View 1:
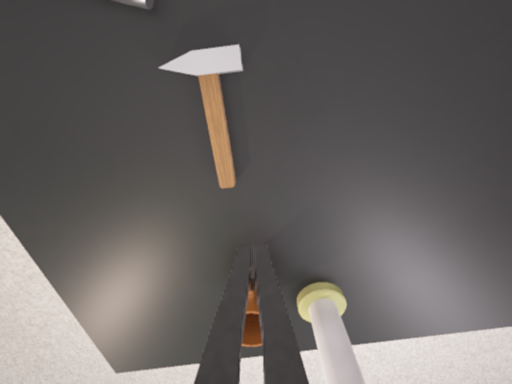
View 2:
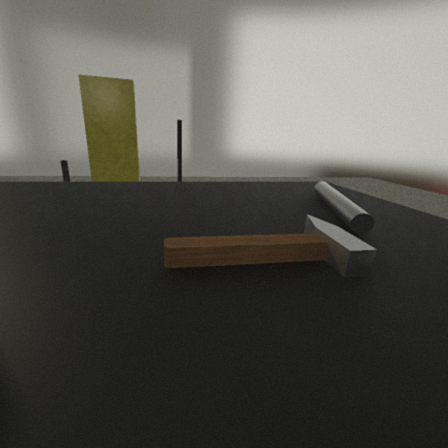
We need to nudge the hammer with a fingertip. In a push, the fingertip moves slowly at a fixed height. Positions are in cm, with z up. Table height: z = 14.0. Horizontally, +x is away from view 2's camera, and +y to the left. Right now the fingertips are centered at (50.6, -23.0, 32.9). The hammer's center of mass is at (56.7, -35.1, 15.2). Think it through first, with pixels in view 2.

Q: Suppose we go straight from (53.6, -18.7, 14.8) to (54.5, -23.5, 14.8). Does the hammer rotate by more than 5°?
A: Center of mass: (326, 244)
Path: (144, 256) to (202, 253)
The line of the push goes through the center of mass.
That leaves almost no lever to turn it.
Answer: No
